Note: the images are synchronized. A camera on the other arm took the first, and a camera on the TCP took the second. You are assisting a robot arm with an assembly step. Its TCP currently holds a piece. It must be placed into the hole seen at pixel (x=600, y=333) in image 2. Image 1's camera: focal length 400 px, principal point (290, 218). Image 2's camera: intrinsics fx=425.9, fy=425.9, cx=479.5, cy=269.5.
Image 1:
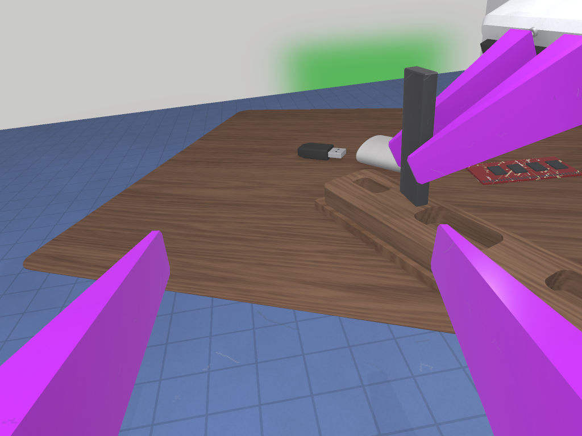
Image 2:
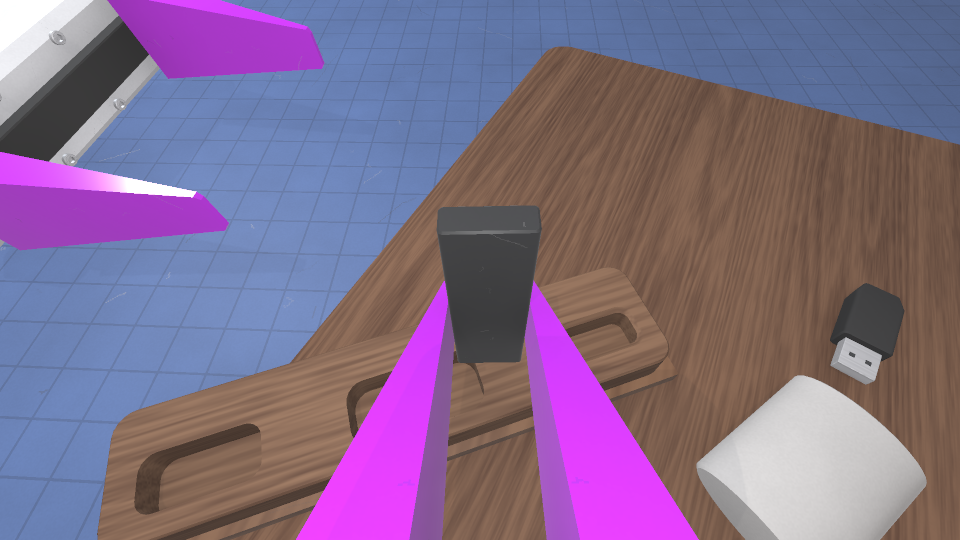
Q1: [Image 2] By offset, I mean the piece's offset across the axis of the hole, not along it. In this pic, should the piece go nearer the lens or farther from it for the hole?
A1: Farther
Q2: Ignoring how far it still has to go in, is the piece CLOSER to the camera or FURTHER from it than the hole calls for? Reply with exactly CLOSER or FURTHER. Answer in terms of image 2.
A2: CLOSER
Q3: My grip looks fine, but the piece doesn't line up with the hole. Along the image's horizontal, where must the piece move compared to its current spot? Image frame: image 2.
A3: To the right of it.
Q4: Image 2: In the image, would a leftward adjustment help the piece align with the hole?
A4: No
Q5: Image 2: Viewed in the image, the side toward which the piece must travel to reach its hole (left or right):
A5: Right
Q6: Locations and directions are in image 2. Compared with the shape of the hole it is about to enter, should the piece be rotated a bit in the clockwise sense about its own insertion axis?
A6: No
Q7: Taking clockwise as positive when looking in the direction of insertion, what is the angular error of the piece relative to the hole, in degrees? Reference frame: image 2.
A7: 18.0°
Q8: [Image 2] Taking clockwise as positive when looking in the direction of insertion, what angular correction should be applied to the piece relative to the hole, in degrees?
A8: -18.0°
